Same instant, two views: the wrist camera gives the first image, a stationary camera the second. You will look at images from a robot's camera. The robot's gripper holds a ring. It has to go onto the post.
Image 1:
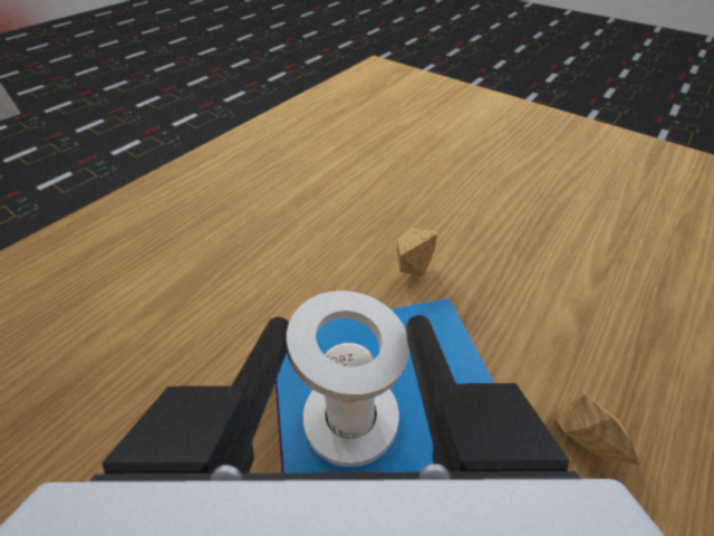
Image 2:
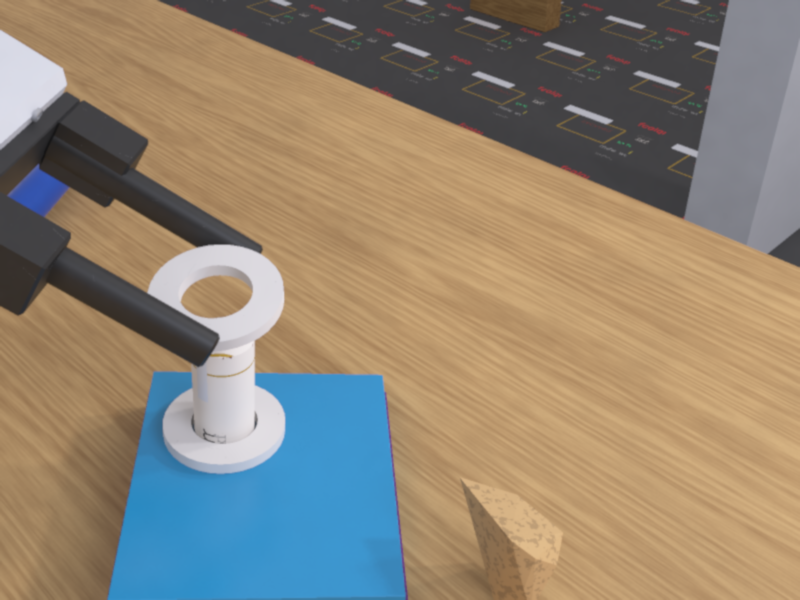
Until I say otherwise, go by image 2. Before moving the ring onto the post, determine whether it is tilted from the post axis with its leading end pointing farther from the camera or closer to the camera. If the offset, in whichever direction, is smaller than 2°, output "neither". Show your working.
Leading end at [217, 301]
10 mm back along its center line: [214, 280]
If it were straight, that would be at [216, 276]
The difference has a component of 3.2 px closer to the camera
At about 1.72 px/mm, that's 3.2 / 1.72 = 1.9 mm
Its rear end leans asin(1.9 / 10) = 11° that way, so its leading end points farther from the camera
=> Farther
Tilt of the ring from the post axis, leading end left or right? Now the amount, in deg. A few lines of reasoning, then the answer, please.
Leading end at [217, 301]
10 mm back along its center line: [214, 280]
If it were straight, that would be at [216, 276]
The difference has a component of 2.3 px left
At about 3.08 px/mm, that's 2.3 / 3.08 = 0.7 mm
Its rear end leans asin(0.7 / 10) = 4° that way, so its leading end points right
=> 4° right
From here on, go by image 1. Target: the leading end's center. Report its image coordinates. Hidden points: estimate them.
[347, 344]
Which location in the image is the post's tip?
[347, 362]
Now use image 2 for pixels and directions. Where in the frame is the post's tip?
[222, 333]
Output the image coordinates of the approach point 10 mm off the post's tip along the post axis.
[221, 310]
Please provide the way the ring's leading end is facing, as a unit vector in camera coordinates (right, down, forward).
[-0.05, 0.68, 0.73]
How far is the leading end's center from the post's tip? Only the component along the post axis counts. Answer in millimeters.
13.9 mm
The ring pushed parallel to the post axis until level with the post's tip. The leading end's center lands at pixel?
[218, 333]
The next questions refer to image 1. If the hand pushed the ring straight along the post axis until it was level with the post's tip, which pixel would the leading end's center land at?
[348, 365]
